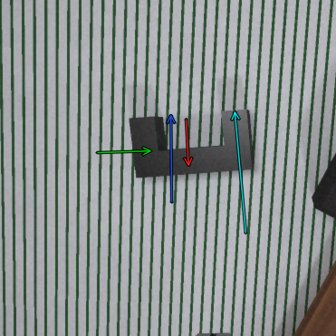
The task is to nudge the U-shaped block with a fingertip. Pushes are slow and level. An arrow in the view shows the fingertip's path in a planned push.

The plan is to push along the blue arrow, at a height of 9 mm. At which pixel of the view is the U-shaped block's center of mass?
[194, 149]

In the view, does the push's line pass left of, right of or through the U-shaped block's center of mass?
Left of it

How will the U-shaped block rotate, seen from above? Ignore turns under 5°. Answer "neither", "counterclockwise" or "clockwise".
clockwise
